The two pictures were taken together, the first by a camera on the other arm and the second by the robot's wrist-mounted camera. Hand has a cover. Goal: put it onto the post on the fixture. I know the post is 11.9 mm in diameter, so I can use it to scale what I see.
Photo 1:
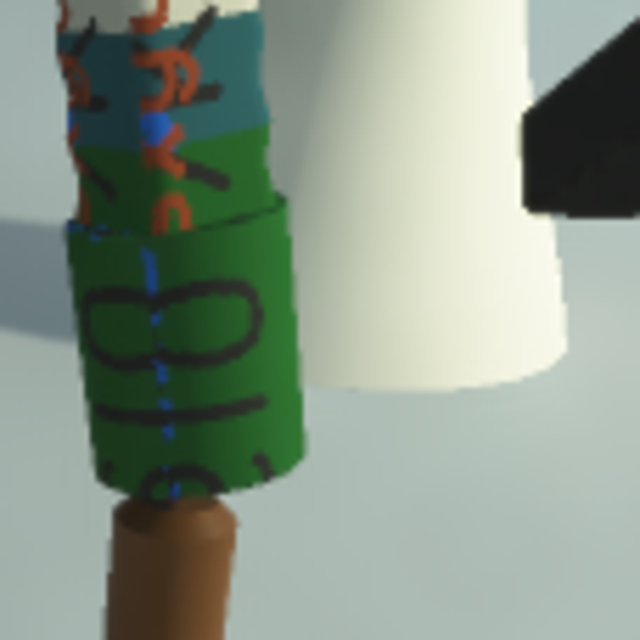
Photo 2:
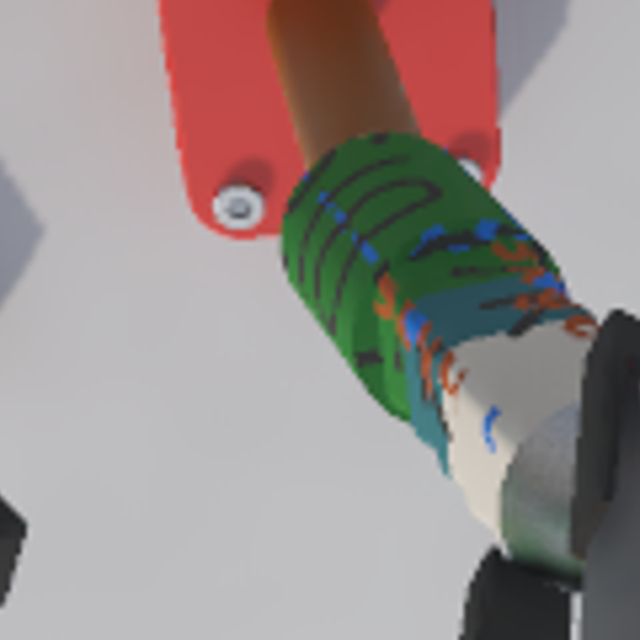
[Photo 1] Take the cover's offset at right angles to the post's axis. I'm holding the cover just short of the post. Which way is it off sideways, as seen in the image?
Right.
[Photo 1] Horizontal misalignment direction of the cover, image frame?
right
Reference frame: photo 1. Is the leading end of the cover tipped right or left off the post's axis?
Right
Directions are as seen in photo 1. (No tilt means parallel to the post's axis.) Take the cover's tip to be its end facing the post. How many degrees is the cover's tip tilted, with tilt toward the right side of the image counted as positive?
11°
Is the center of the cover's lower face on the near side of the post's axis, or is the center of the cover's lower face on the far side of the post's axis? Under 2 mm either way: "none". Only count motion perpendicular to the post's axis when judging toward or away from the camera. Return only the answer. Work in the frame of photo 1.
none
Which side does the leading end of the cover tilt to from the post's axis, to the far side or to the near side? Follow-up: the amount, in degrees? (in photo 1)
2 degrees to the near side
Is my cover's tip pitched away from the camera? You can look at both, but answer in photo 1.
No.
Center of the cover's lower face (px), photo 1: (200, 463)
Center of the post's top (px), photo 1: (177, 496)
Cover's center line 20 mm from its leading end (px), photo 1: (178, 247)
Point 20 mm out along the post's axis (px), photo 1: (199, 286)
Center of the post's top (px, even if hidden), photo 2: (379, 196)
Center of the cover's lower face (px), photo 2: (381, 231)
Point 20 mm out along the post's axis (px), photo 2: (417, 308)
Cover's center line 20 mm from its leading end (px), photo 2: (450, 313)
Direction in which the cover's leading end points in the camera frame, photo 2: [-0.41, -0.46, 0.79]
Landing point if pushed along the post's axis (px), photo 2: (375, 214)
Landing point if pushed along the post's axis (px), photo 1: (196, 495)
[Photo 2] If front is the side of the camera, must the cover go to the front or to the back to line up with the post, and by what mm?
To the front, 1.7 mm.
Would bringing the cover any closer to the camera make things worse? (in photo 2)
No
